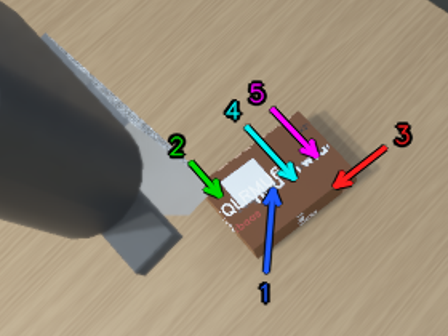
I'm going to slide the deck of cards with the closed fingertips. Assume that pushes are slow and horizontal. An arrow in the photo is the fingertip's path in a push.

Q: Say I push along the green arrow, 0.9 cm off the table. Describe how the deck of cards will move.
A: It slides, and turns counterclockwise by about 15° (seen from above).
